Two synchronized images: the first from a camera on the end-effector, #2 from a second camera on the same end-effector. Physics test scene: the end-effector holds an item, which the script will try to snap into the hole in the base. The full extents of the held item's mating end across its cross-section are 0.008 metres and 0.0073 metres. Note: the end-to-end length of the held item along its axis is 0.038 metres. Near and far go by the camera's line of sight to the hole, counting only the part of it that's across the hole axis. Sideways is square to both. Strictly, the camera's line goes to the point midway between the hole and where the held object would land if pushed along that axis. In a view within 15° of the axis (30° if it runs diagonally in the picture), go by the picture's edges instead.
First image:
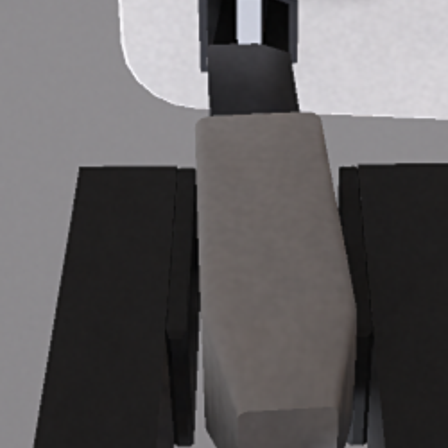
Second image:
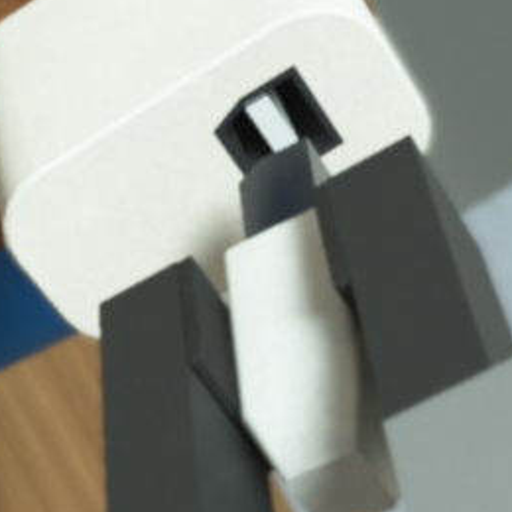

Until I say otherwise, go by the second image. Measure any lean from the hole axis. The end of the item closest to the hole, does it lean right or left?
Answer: It leans right.
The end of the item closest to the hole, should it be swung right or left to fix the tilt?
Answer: It should be swung left.
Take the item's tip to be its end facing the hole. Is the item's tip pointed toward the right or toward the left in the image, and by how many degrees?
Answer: Toward the right, 8.5°
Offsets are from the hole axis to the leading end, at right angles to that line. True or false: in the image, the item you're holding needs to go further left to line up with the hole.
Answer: False
